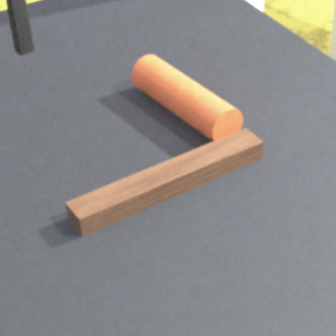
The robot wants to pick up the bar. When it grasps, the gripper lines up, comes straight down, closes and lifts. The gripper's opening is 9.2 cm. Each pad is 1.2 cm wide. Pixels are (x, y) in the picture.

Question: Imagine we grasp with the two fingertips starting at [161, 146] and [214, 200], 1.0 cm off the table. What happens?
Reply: It's held firmly, and lifts cleanly.
